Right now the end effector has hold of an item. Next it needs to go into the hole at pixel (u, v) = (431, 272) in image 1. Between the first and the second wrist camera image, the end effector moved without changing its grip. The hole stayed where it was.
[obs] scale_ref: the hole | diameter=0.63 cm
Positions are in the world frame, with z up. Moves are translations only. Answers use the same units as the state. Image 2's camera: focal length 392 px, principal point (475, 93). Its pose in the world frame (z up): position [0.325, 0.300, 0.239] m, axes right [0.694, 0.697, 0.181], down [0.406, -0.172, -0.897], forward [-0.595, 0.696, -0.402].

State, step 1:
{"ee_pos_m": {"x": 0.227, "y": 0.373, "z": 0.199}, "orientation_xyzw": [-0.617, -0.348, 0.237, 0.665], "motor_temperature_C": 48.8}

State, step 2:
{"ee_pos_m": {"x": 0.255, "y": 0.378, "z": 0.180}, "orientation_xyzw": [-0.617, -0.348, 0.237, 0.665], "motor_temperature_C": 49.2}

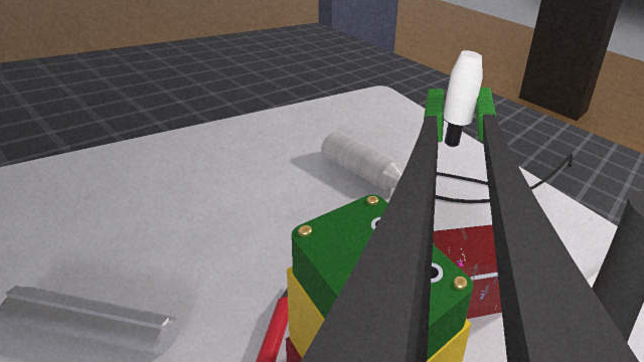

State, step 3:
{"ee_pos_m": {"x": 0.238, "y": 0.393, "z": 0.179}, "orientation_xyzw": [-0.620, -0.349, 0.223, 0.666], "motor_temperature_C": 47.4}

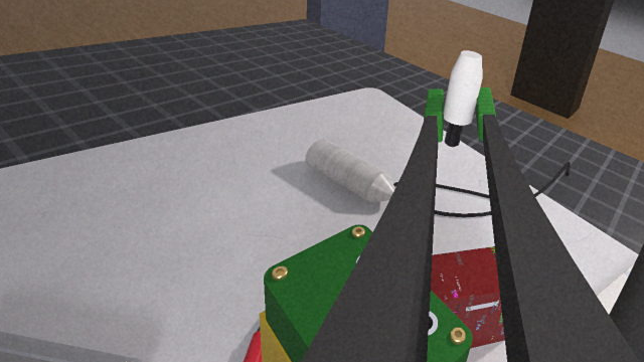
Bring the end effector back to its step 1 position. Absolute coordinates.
{"x": 0.227, "y": 0.373, "z": 0.199}
